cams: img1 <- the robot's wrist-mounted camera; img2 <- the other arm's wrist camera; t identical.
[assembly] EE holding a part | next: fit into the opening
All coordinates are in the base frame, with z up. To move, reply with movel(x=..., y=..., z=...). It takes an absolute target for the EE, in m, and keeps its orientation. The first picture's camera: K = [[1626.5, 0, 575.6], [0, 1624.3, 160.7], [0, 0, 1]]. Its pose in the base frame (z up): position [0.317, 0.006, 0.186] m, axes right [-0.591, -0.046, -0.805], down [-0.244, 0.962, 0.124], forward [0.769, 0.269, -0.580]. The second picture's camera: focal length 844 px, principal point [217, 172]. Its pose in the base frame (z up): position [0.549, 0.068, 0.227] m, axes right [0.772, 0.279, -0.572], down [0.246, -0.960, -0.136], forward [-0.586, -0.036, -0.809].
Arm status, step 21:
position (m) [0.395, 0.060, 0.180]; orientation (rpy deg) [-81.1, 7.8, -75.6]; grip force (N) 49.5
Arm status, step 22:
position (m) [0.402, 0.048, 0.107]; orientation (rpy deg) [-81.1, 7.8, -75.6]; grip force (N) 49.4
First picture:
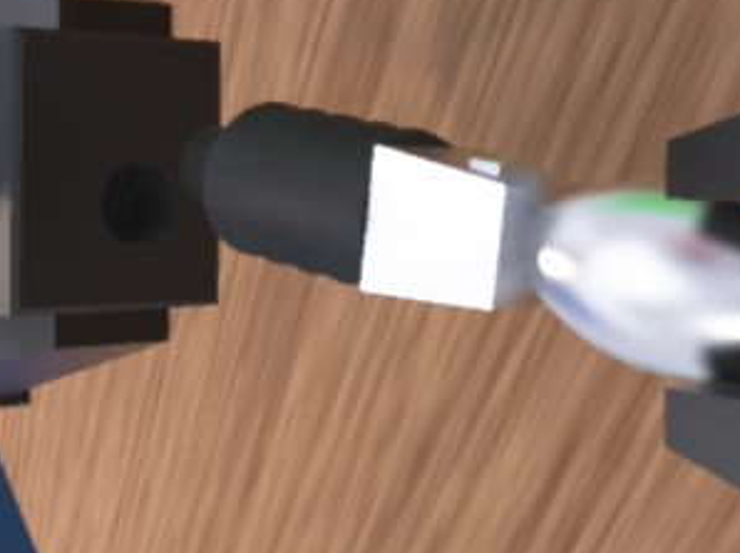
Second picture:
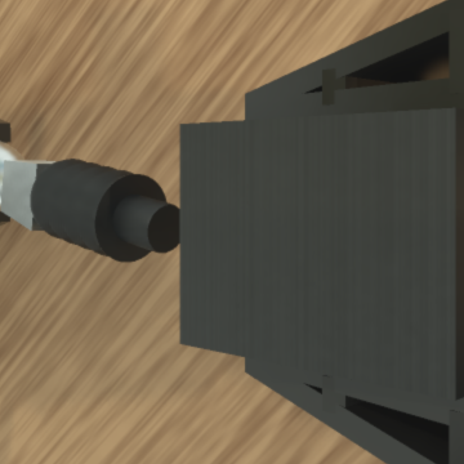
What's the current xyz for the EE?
[0.402, 0.048, 0.107]
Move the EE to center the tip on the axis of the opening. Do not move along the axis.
movel(x=0.401, y=0.052, z=0.107)
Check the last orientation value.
[-81.1, 7.8, -75.6]
